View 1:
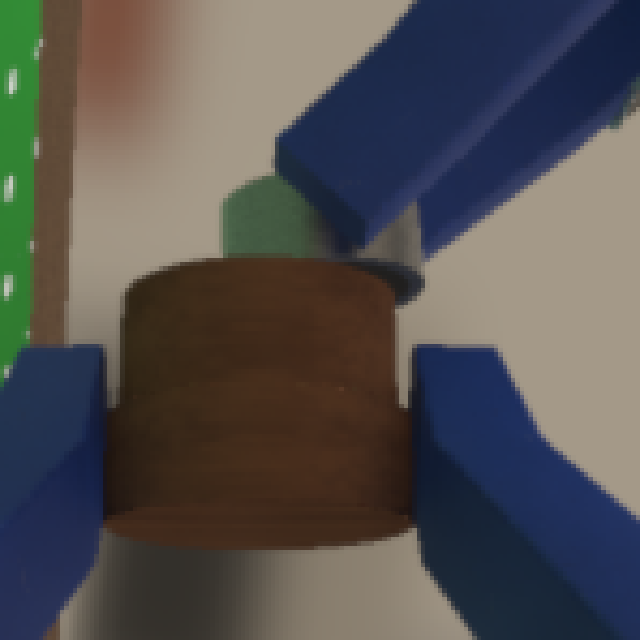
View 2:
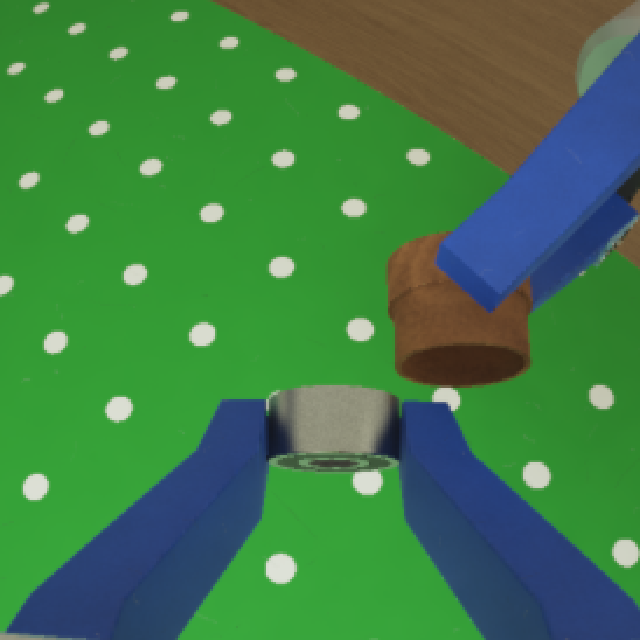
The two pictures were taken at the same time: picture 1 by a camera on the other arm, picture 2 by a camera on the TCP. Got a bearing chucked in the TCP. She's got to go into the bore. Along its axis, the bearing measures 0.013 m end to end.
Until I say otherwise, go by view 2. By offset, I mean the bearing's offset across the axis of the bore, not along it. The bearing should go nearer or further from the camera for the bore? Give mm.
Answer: Further, 12.3 mm.
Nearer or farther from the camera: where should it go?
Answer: farther
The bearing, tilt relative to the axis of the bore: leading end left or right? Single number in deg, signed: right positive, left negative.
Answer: 0
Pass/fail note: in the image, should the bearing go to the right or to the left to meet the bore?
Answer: To the right
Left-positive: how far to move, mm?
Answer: -29.1 mm
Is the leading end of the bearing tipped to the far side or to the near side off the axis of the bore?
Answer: Near side
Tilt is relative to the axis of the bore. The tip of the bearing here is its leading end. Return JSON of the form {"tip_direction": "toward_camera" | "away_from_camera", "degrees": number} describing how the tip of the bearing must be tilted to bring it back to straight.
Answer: {"tip_direction": "away_from_camera", "degrees": 3}
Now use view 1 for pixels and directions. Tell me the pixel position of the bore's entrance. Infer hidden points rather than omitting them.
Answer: (258, 303)
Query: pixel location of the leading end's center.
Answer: (324, 292)
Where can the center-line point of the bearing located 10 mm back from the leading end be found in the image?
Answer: (320, 227)
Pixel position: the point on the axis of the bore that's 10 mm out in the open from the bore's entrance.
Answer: (258, 225)
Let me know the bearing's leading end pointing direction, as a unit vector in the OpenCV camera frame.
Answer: [0.05, 0.96, -0.26]
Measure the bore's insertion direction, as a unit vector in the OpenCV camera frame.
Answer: [0.00, 0.96, -0.26]
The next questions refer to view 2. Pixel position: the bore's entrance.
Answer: (463, 366)
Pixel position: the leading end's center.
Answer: (334, 402)
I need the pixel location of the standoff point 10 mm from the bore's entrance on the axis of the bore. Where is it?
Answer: (464, 407)
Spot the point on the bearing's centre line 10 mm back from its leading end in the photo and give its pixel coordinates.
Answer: (334, 448)
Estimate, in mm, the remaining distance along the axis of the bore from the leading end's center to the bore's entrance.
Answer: 12.0 mm
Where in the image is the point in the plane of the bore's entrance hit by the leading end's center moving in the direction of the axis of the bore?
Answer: (335, 350)
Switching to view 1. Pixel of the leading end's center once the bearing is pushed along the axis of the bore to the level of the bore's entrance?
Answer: (326, 373)
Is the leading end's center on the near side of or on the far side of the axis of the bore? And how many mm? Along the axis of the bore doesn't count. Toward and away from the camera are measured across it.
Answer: Far side, 30.4 mm
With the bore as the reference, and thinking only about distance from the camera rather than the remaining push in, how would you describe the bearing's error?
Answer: Further from the camera than the target
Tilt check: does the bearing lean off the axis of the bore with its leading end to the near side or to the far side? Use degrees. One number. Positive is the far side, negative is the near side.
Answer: 0
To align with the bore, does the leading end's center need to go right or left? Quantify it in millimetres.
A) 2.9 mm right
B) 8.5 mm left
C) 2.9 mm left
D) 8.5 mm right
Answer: B
